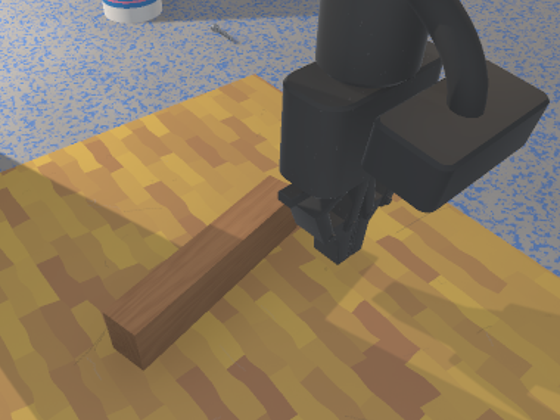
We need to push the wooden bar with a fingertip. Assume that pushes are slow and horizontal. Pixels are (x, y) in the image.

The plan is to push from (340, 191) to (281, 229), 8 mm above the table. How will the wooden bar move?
It slides along with almost no turn.
